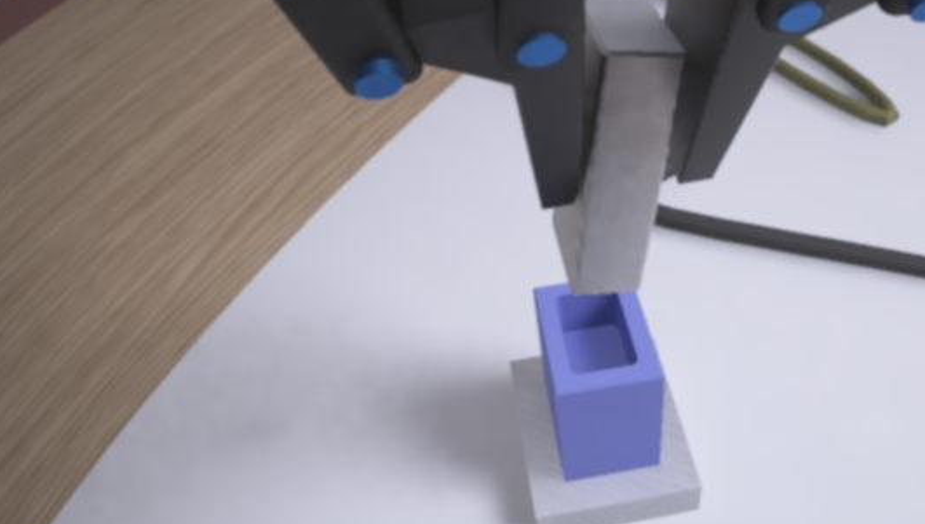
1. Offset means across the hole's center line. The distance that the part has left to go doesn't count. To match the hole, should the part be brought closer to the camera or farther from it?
Farther
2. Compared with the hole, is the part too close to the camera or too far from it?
Too close
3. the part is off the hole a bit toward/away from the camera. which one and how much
toward, 3.5 mm
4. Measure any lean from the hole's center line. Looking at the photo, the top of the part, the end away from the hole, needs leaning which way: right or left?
left
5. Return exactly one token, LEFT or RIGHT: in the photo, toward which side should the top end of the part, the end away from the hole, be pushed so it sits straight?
LEFT
